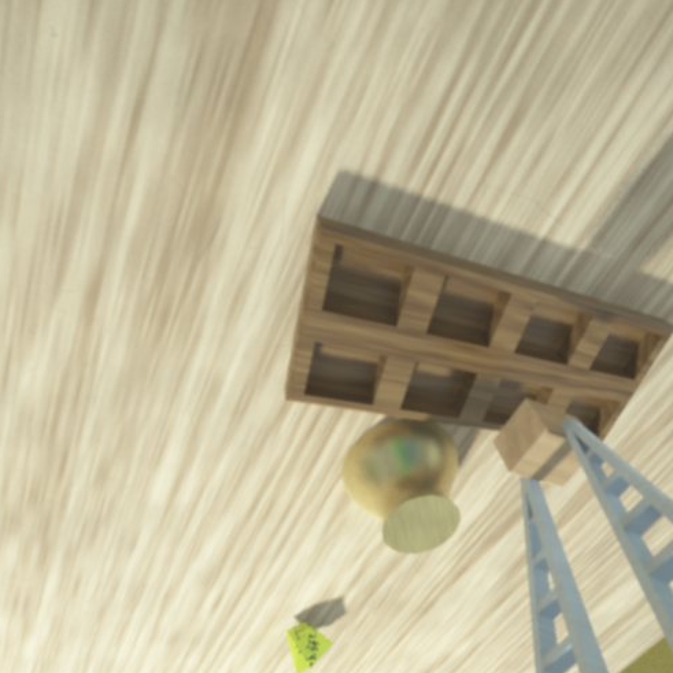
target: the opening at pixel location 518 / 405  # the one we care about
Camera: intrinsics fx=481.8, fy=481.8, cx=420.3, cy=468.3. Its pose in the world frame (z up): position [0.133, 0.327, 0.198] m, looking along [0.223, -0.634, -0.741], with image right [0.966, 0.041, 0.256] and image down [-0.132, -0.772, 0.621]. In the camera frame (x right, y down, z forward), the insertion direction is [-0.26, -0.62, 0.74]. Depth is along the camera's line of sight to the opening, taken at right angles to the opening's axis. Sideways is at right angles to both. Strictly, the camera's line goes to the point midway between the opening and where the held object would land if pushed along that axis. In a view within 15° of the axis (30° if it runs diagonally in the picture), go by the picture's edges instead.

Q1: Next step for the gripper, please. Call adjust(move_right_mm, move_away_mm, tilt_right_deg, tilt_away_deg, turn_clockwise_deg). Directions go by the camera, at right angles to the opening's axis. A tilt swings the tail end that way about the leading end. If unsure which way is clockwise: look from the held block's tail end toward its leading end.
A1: adjust(0.5, 15.9, 3, -3, -10)
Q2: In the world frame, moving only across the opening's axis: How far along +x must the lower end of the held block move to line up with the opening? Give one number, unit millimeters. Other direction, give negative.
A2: 10.6
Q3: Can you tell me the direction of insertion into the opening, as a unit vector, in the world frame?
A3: [0.00, 0.00, -1.00]
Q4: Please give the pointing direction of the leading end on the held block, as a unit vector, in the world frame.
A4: [0.01, 0.08, -1.00]
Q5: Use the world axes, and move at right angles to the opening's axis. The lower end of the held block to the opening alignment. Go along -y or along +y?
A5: -y
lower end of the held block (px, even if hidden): (534, 427)
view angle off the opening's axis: 41.5 degrees
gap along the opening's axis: 35.8 mm
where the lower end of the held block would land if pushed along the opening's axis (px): (502, 386)
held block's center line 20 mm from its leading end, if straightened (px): (555, 456)
